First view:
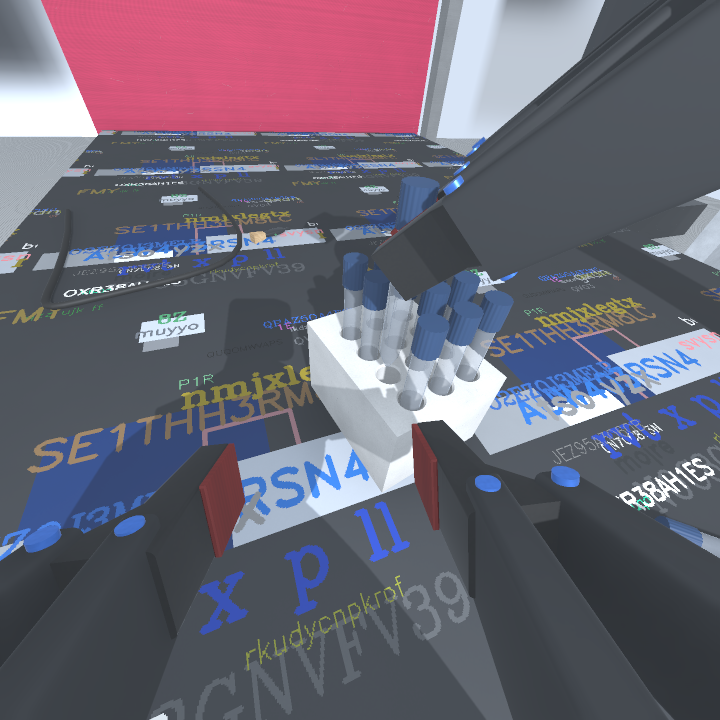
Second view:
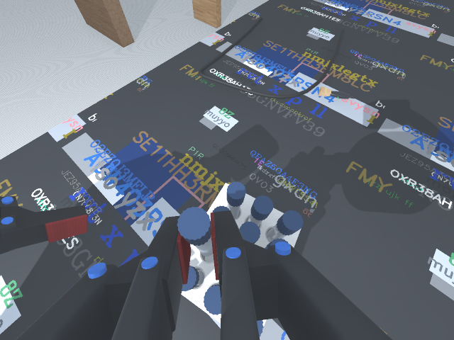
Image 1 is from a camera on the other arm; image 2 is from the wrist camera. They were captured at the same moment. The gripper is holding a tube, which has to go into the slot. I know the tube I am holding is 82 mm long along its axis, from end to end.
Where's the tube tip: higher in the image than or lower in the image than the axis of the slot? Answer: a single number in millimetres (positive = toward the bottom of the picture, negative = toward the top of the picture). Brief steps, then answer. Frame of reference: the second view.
Tip at [208, 250], slot at [209, 253]
Gap along the axis ≈ 6.0 mm
Pushed straight in, it lands at [208, 251]
Its miss has a component of 2.1 px toward the top of the picture
Scale that way ≈ 1.44 px/mm
Offset = 2.1 / 1.44 = 1.5 mm
Answer: -1.5
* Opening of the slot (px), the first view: [388, 373]
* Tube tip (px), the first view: [387, 365]
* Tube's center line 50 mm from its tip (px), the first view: [403, 273]
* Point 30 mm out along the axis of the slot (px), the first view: [397, 327]
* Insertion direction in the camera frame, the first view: [-0.07, 0.71, 0.70]
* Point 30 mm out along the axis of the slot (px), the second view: [206, 248]
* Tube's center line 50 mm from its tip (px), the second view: [201, 238]
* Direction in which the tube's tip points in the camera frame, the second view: [0.01, 0.49, 0.87]
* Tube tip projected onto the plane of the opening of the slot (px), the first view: [385, 373]
